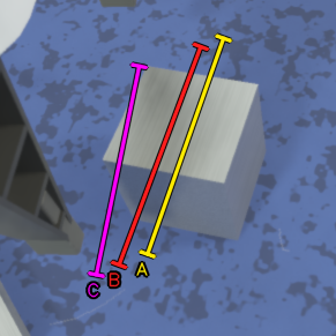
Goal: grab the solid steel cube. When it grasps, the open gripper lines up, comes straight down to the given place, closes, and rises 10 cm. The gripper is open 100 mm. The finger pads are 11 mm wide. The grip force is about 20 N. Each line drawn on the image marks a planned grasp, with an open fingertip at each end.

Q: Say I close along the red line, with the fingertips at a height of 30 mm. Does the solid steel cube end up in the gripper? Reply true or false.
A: true
